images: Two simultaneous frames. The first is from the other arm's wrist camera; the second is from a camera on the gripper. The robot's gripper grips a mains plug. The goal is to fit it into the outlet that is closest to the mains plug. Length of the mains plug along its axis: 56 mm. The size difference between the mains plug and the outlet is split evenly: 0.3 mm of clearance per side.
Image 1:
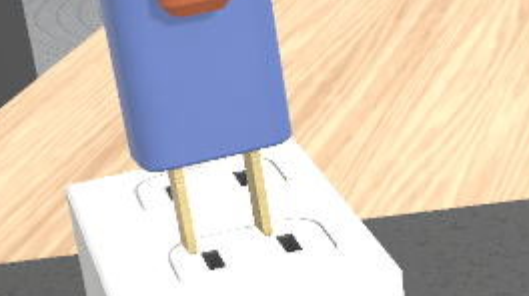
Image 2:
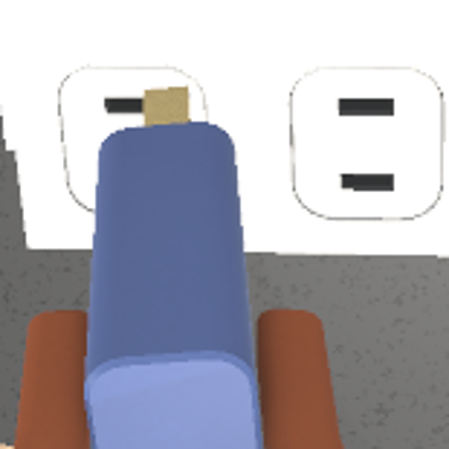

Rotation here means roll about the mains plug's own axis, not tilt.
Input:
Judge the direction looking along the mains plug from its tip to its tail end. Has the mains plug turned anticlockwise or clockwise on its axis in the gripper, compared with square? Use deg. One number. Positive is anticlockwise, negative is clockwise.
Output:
-5
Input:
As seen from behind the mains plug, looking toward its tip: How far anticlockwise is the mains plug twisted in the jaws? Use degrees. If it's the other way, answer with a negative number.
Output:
+5
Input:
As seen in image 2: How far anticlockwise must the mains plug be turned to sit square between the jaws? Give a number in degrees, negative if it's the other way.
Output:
-5
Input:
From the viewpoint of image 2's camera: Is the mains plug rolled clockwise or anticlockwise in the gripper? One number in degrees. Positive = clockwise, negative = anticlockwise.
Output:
-5
